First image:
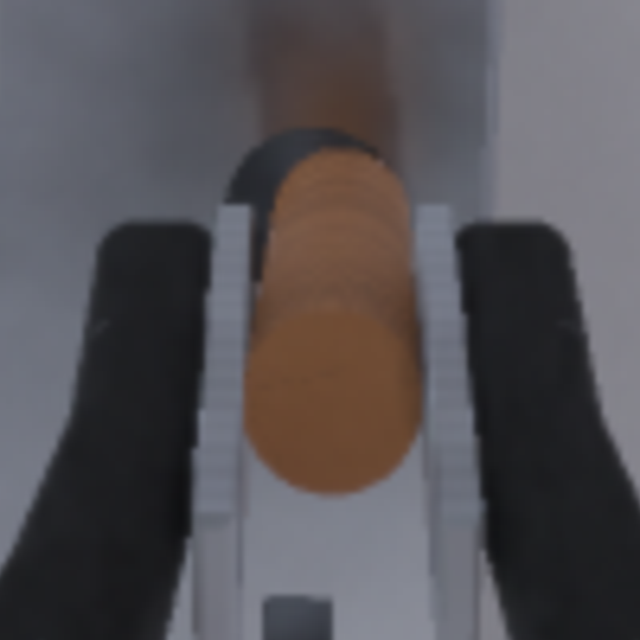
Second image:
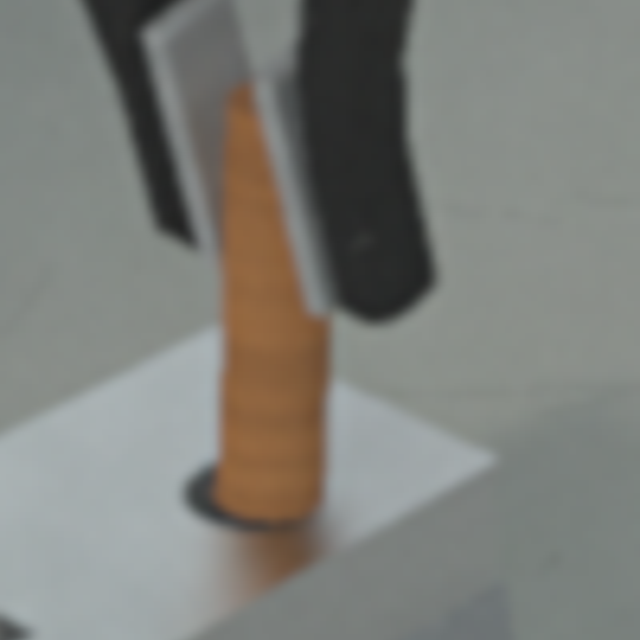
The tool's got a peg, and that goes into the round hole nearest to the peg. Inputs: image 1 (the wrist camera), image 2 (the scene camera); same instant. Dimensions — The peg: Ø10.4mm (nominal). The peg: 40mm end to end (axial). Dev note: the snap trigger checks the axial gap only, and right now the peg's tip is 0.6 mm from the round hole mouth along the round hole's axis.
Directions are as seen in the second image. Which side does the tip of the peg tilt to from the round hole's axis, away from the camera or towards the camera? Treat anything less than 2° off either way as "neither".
Towards
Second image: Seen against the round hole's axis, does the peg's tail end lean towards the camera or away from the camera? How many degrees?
5° away
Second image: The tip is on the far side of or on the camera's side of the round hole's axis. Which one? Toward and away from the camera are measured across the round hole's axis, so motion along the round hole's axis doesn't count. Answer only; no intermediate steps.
Camera's side
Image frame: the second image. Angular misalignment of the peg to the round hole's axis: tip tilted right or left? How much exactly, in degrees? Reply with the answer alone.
3° left
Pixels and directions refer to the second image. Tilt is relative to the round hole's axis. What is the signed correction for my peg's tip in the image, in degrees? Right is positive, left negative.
3°
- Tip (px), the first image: (341, 218)
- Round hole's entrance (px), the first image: (313, 215)
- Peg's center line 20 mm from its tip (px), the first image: (337, 295)
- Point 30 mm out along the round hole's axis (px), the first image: (311, 383)
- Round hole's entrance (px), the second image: (254, 491)
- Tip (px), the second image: (271, 494)
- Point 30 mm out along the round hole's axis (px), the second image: (249, 215)
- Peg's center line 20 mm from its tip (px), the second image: (278, 303)
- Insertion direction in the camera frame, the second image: [-0.07, 0.86, 0.50]
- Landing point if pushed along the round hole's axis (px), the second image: (271, 499)
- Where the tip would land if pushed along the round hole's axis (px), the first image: (341, 215)
